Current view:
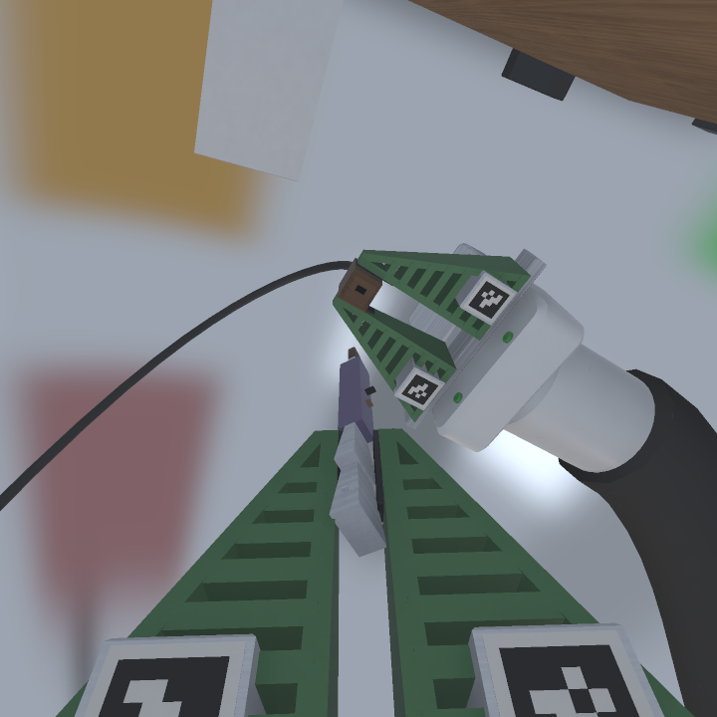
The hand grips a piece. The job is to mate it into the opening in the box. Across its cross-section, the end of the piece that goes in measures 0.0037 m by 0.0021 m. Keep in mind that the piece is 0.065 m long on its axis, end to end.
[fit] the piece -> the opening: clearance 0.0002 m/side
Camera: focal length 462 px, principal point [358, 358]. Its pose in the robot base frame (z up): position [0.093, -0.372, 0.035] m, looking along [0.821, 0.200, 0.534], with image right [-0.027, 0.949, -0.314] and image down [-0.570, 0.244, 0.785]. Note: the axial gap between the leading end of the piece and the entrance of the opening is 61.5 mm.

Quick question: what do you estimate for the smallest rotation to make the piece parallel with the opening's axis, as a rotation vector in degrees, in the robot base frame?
[0, 1, 1]
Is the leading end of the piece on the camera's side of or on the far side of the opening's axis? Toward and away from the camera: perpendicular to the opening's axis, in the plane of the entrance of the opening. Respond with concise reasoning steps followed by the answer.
Leading end at [354, 352], opening at [360, 289]
Gap along the axis ≈ 61.5 mm
Pushed straight in, it lands at [356, 284]
Its miss has a component of 5.3 px towards the camera
Scale that way ≈ 2.37 px/mm
Offset = 5.3 / 2.37 = 2.2 mm
=> camera's side
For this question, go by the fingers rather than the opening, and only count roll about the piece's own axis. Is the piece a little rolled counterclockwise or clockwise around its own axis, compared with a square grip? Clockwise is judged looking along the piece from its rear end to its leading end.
counterclockwise
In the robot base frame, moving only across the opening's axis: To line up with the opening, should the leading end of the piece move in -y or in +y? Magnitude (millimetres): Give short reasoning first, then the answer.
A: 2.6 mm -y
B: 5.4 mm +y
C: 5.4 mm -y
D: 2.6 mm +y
Move right ≈ 2.0 mm, along [-0.03, 0.95, -0.30]
Move away from the camera ≈ 2.3 mm, along [-0.13, 0.30, 0.95]
y: 2.0 × 0.95 + 2.3 × 0.3 = 2.6 mm
=> D
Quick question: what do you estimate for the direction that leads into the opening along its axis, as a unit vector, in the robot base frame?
[0.99, 0.07, 0.11]
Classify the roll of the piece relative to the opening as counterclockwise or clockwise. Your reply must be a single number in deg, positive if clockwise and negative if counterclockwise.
+33
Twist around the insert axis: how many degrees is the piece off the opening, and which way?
33°, clockwise
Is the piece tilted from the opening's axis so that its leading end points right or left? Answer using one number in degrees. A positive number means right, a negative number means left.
-1
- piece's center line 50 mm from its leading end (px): [357, 467]
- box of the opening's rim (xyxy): [355, 285, 366, 294]
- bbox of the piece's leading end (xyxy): [348, 346, 360, 359]
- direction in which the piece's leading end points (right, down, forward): [-0.02, -0.44, 0.90]
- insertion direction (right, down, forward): [0.00, -0.46, 0.89]
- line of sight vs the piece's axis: 26°
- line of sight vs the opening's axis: 19°
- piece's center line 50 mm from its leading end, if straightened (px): [350, 471]
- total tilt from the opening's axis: 2°
